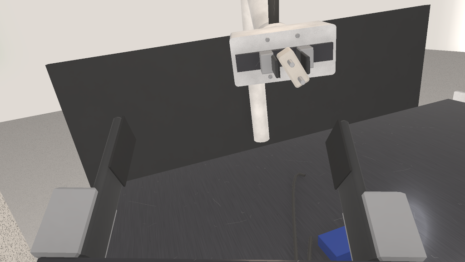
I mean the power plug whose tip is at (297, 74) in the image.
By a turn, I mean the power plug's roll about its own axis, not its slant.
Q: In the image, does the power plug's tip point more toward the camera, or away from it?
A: Toward
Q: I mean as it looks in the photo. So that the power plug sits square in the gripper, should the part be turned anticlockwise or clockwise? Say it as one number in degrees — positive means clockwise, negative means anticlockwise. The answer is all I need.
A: 27.6
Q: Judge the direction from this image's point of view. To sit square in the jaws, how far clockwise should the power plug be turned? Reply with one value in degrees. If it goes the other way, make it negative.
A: 27.6
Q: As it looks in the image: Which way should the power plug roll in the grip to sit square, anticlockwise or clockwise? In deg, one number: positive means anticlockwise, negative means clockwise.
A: -27.6
